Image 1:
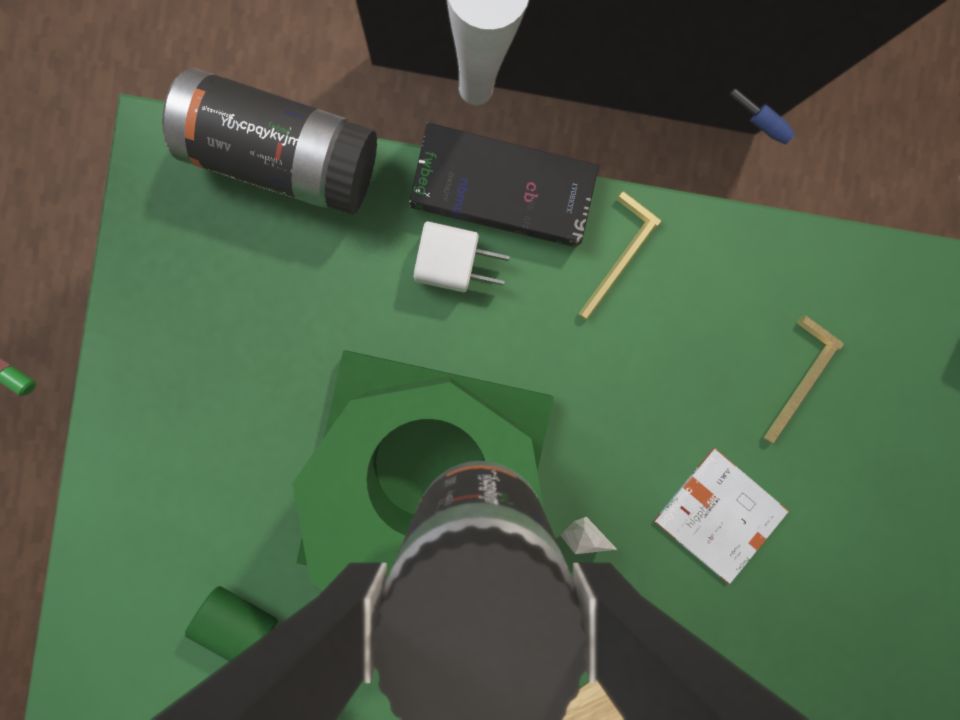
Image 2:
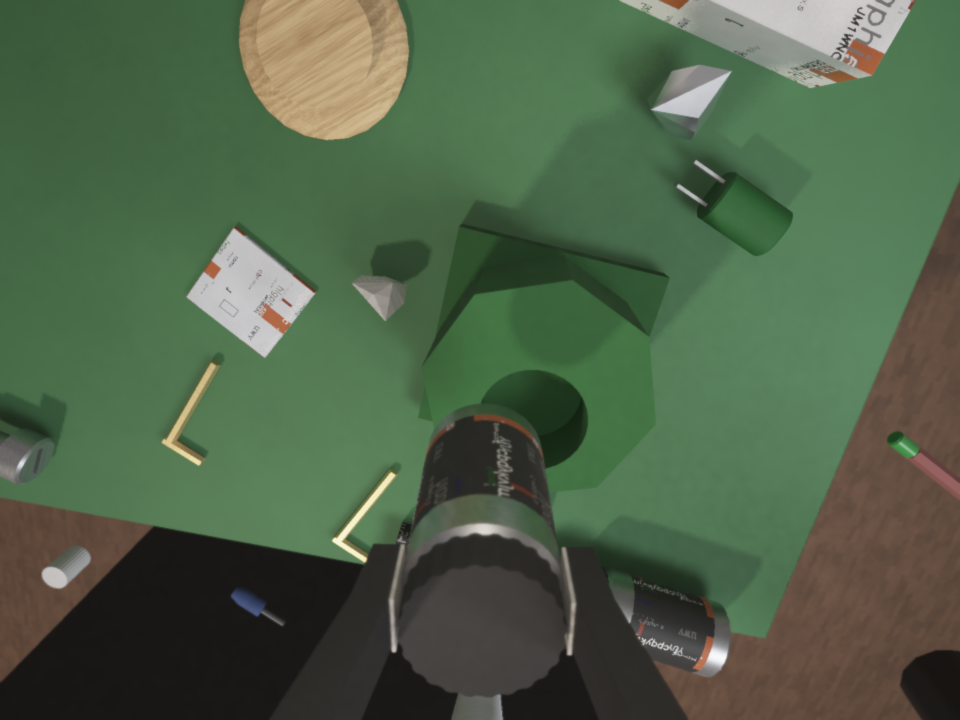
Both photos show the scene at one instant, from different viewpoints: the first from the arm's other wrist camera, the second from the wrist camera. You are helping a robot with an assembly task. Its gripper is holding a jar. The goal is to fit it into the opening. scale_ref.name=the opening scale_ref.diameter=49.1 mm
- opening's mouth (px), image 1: (427, 479)
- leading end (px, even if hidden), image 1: (480, 523)
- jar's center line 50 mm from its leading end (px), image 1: (480, 577)
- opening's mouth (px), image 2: (532, 421)
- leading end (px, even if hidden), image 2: (484, 453)
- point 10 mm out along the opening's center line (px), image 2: (532, 431)
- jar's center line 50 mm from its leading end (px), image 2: (483, 535)
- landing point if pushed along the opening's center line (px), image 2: (490, 406)
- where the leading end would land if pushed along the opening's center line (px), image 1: (473, 493)

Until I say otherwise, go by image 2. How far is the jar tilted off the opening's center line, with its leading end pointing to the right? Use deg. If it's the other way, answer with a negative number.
-3

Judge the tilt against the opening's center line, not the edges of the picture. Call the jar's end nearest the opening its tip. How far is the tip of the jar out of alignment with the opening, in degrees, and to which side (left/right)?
3 degrees, left

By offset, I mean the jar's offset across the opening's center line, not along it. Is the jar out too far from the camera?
No

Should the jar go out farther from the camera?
Yes

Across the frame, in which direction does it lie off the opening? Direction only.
left

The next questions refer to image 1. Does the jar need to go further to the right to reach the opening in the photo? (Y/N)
N

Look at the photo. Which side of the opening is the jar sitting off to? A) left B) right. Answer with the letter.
B
